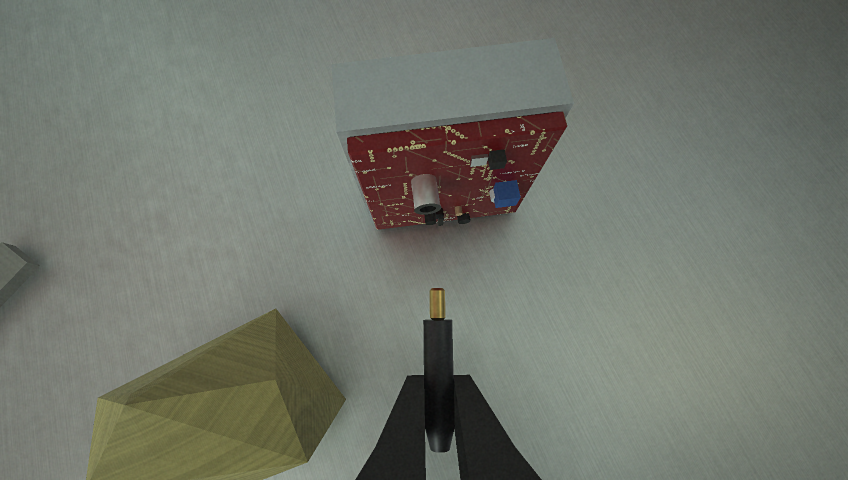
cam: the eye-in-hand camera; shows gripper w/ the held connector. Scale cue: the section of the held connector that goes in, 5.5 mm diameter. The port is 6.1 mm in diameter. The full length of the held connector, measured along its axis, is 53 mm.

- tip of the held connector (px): (437, 288)
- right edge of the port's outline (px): (435, 207)
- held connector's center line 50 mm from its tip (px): (439, 439)
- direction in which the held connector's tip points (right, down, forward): [-0.01, -0.99, 0.15]
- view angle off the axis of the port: 68°
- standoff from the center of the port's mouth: 29.5 mm
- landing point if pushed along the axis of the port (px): (426, 210)
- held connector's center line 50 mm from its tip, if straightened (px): (459, 444)
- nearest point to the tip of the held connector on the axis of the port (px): (439, 287)

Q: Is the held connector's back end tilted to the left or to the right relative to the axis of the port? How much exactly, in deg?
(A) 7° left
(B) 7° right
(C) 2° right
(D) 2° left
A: A

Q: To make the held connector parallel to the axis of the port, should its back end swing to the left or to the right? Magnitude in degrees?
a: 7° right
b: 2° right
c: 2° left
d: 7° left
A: a

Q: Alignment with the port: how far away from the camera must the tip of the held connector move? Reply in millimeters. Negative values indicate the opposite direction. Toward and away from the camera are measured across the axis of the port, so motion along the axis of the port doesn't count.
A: -1.4

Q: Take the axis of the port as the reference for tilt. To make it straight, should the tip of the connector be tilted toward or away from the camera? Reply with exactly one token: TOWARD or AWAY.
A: AWAY

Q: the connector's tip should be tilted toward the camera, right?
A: no
